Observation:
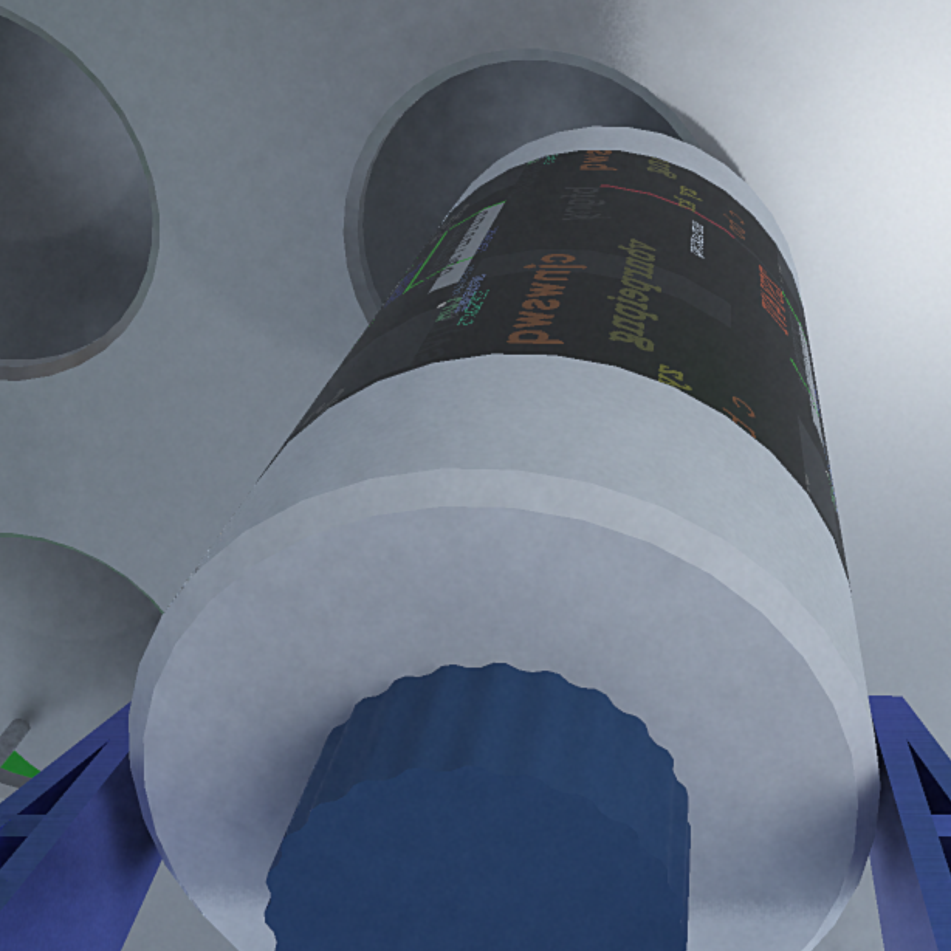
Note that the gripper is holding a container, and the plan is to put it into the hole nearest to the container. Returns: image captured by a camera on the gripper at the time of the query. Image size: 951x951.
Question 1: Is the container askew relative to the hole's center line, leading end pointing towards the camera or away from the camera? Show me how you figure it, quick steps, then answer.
If it were straight, the container would be seen about 18° from end-on
It's seen about 20° from end-on
Its rear end leans 20 - 18 = 2° away from the camera, so its leading end points towards the camera
Final answer: Towards
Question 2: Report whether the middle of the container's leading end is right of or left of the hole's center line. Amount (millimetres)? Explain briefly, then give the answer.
Leading end at (614, 313), hole at (536, 251)
Gap along the axis ≈ 16.2 mm
Pushed straight in, it lands at (619, 286)
Its miss has a component of 88.6 px right
Scale that way ≈ 5.69 px/mm
Offset = 88.6 / 5.69 = 15.6 mm
Final answer: Right, 15.6 mm
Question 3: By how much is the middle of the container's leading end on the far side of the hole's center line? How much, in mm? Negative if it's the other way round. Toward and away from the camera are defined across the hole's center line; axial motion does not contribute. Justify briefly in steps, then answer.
Leading end at (614, 313), hole at (536, 251)
Gap along the axis ≈ 16.2 mm
Pushed straight in, it lands at (619, 286)
Its miss has a component of 9.4 px away from the camera
Scale that way ≈ 5.48 px/mm
Offset = 9.4 / 5.48 = 1.7 mm
Final answer: 1.7
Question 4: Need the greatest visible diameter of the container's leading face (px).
349 px
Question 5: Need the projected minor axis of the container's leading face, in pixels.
328 px
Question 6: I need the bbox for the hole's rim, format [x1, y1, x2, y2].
[356, 61, 717, 418]
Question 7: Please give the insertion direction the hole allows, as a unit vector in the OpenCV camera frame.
[0.00, -0.43, 0.90]
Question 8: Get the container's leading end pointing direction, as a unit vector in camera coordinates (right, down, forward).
[0.03, -0.47, 0.88]
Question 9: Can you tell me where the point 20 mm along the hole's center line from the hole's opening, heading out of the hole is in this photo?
(523, 282)
